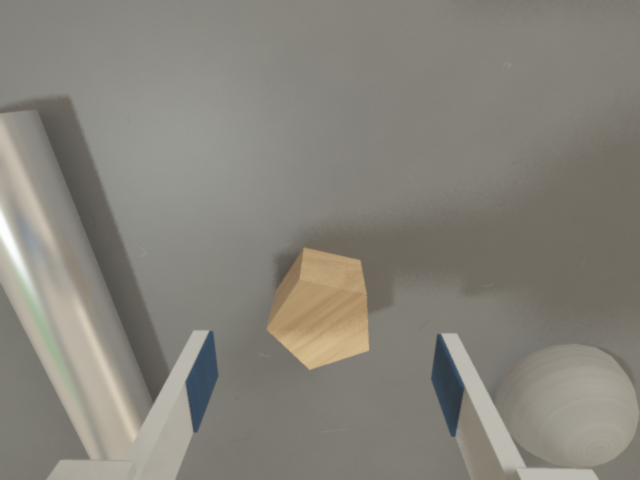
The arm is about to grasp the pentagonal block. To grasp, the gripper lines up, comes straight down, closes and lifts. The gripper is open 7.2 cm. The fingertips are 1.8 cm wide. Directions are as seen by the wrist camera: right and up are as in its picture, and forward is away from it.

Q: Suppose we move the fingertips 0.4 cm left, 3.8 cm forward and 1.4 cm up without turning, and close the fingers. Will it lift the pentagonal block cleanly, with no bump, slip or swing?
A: Yes.
